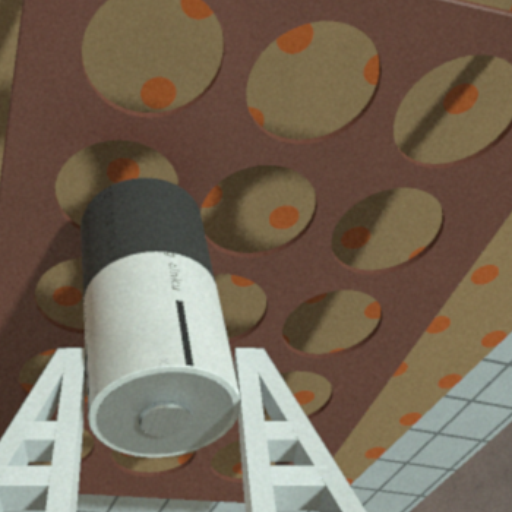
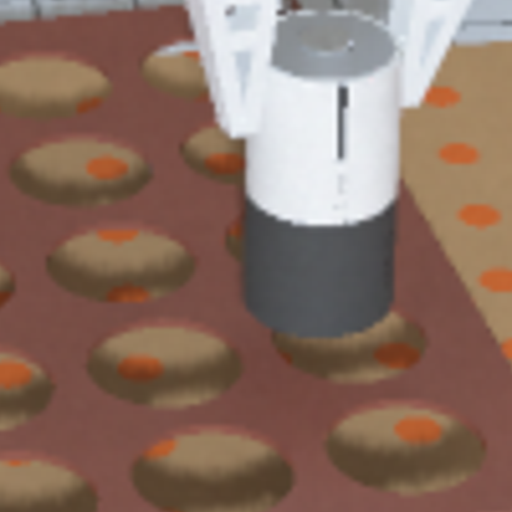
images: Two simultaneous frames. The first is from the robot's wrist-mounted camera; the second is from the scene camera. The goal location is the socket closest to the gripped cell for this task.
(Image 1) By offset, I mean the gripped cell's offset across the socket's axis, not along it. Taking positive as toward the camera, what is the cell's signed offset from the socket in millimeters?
-4 mm
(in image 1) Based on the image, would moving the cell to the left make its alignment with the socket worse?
No
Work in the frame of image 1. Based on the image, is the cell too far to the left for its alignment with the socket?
No
